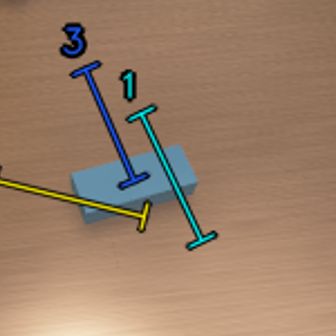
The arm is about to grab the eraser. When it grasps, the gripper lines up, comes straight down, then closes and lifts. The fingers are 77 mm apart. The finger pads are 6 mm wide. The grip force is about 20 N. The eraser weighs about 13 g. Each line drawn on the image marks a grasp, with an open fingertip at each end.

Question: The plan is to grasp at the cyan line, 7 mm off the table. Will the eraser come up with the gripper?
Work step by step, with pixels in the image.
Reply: Open fingertips: [141, 113] and [201, 240]
Way in: clear.
The fingers overlap it by 6 mm from their tips.
Width at the pads: 22 mm
Once gripped, the pads press on it head-on.
Weight: about 13 g
Center of mass: [133, 183], 20 mm horizontally from the middle of where it's gripped
The pads can hold that.
Answer: Yes
